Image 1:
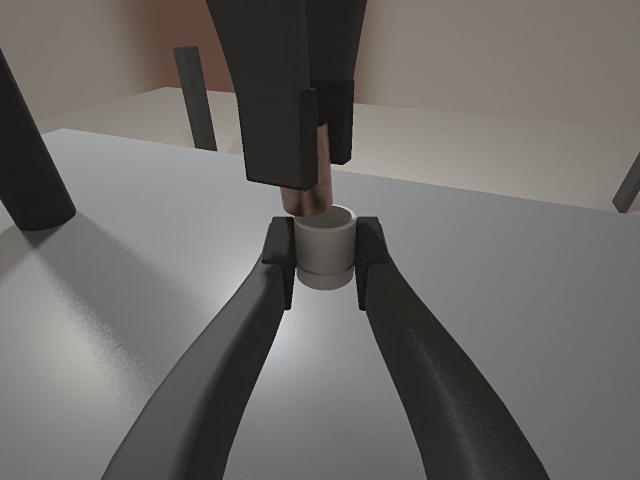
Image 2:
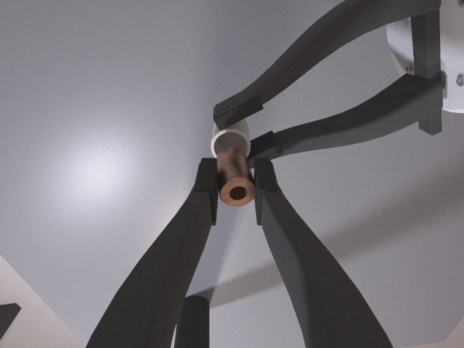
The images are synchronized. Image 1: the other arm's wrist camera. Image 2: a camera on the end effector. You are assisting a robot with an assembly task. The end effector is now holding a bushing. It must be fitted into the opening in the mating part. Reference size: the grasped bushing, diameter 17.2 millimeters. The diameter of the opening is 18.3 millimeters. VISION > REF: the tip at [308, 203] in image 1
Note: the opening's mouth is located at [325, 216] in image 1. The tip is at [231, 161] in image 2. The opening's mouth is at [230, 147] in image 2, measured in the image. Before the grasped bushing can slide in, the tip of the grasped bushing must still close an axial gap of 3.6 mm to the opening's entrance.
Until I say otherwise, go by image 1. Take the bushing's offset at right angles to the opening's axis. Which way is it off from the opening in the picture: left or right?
Left
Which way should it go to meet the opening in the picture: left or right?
Right
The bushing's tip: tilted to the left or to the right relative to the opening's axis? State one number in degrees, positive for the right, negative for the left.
4.4
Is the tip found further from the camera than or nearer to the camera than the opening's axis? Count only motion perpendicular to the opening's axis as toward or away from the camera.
Further
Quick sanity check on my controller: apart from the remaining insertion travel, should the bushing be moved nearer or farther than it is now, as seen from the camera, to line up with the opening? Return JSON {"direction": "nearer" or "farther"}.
{"direction": "nearer"}
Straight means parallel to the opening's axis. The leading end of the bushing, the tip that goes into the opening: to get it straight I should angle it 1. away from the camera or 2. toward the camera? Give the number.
2
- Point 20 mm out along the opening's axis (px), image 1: [325, 158]
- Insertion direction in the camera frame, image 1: [0.01, 0.86, 0.50]
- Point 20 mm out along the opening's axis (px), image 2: [230, 167]
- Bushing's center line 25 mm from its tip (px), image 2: [237, 190]
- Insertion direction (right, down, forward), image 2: [0.01, -0.56, 0.83]
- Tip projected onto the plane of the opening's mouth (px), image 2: [231, 158]
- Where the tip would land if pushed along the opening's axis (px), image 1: [308, 212]
